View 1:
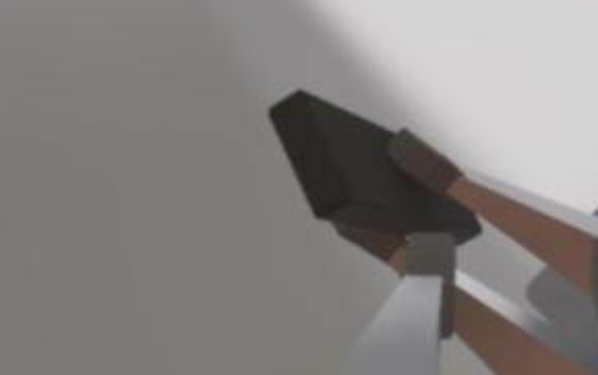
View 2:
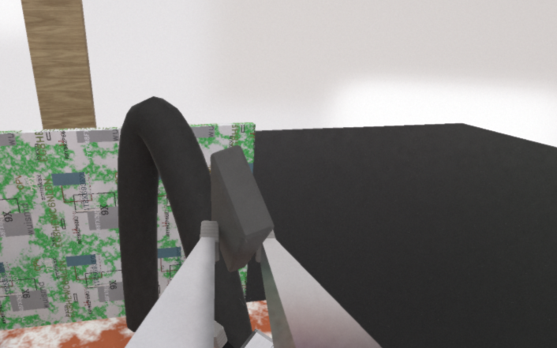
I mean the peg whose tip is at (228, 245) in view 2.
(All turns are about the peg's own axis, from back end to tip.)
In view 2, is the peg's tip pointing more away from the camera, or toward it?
Away
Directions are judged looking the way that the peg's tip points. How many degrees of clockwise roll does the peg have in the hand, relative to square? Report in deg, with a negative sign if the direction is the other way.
-21
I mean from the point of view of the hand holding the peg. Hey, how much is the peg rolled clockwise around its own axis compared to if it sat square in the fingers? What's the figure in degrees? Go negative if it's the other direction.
-21
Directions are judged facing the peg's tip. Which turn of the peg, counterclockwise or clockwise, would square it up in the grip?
Counterclockwise
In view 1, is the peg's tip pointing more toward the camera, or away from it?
Toward
